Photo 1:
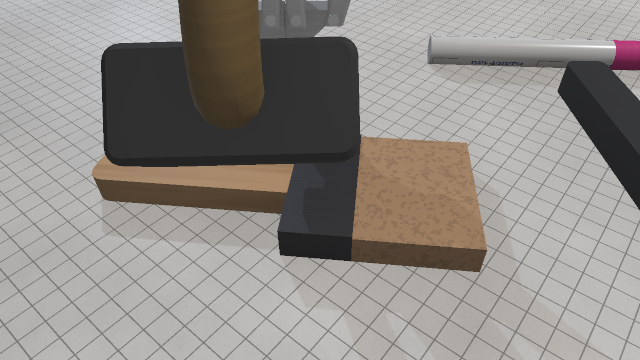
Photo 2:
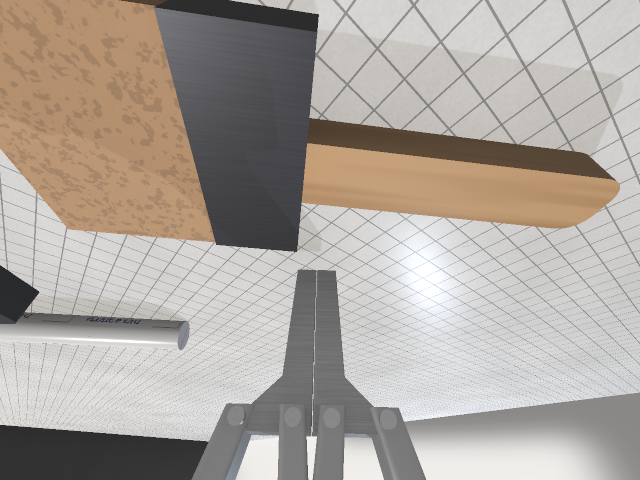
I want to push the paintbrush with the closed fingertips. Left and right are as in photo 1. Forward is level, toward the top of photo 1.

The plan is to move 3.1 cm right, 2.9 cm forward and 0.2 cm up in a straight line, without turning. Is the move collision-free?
Yes.
